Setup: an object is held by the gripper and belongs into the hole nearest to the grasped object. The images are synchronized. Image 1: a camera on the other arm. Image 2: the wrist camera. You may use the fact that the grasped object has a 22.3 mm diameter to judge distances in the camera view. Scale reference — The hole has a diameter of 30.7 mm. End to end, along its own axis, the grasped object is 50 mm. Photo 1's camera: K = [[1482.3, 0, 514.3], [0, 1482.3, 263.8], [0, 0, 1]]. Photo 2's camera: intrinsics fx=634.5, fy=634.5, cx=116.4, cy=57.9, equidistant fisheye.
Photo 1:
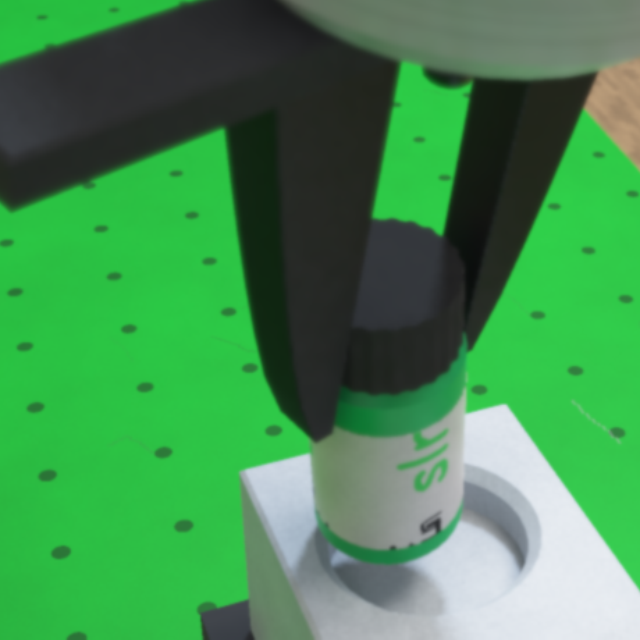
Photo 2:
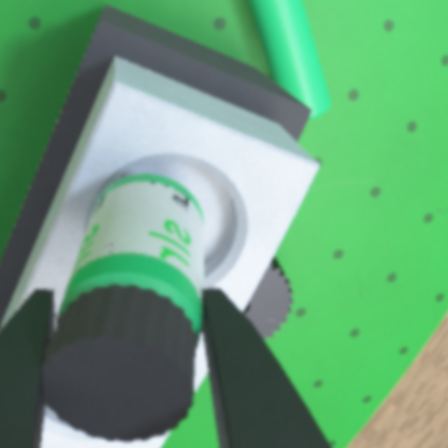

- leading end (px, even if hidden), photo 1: (388, 511)
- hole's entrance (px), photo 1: (429, 532)
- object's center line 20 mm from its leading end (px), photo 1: (386, 424)
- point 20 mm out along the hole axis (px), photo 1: (430, 430)
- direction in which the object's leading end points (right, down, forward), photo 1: [-0.04, 0.73, 0.68]
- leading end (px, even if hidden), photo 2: (149, 218)
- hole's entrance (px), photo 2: (167, 231)
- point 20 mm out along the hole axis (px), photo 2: (175, 274)
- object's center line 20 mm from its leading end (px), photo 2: (138, 274)
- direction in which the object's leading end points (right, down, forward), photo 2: [0.13, -0.26, 0.96]
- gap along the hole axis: 4.0 mm
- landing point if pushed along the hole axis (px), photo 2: (148, 211)
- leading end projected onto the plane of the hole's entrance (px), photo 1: (389, 531)
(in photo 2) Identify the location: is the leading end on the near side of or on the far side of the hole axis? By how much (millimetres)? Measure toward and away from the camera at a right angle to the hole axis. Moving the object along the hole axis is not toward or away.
near side, 5.2 mm
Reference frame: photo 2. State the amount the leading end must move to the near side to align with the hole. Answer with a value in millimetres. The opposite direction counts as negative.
-5.2
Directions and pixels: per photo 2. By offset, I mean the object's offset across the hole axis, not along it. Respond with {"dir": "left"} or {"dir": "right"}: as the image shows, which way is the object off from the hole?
{"dir": "left"}
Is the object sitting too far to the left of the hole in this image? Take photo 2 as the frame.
Yes
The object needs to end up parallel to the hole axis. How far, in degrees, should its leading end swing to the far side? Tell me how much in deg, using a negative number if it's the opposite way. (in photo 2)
5.7
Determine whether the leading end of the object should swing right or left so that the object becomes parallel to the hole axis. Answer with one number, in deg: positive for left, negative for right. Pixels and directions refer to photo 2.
8.6
